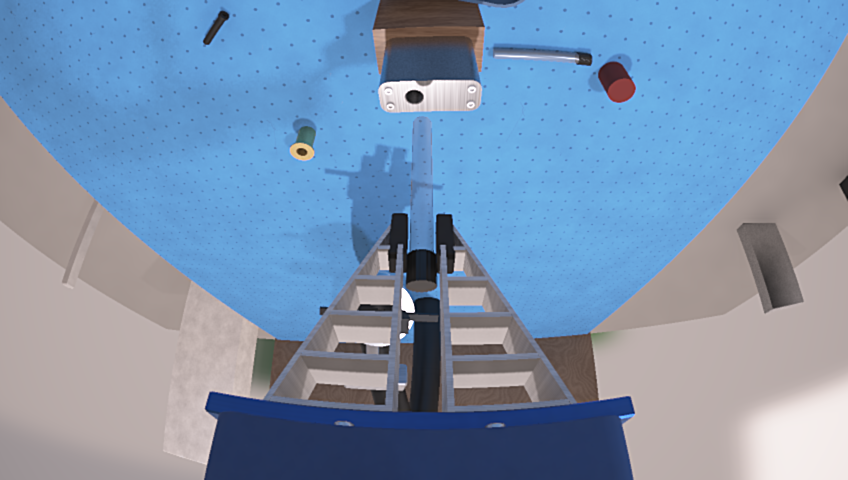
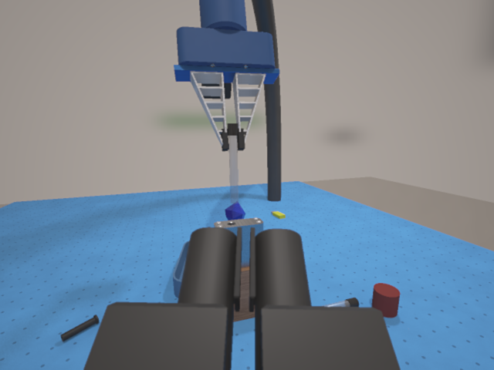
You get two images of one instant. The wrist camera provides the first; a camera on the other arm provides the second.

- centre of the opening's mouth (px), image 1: (414, 97)
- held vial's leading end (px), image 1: (422, 122)
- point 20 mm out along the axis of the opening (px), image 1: (413, 121)
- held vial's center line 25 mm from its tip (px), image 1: (422, 159)
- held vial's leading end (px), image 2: (234, 202)
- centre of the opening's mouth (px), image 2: (231, 223)
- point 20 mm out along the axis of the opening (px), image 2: (230, 206)
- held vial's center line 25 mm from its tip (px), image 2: (233, 180)
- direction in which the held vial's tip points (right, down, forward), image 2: [0.01, 0.98, 0.20]
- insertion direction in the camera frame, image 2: [0.01, 0.98, 0.20]
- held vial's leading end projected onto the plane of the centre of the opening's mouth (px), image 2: (234, 222)
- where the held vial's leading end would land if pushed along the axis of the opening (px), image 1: (422, 94)
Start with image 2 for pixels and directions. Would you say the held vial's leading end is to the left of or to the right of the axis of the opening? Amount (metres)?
0.0039 m right
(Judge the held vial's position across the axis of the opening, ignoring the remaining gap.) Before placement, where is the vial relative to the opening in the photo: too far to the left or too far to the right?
It's too far to the right.
